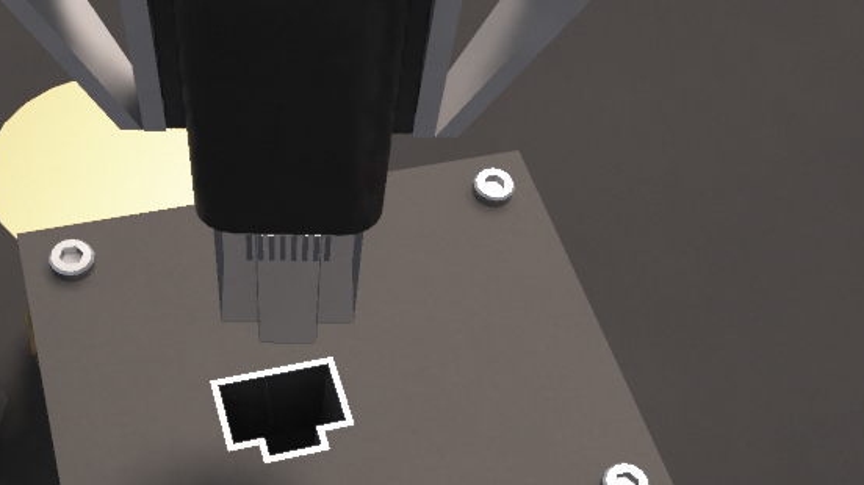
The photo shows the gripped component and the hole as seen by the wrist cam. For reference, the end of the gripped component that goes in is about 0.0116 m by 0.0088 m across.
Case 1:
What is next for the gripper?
Roll the gripped component 15° counterclockwise, as seen from its upper end. Then push it straight in.
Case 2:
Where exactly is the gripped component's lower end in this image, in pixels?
(287, 293)
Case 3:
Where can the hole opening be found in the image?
(281, 402)
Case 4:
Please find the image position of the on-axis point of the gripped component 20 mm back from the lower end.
(289, 131)
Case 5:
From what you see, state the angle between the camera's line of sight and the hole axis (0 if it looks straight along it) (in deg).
29
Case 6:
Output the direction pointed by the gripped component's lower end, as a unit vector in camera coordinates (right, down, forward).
[-0.05, 0.49, 0.87]
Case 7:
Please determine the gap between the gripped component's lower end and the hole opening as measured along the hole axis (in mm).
20.2
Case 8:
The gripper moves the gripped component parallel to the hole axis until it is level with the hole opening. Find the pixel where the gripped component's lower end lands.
(280, 402)
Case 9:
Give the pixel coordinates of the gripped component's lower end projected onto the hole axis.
(289, 294)
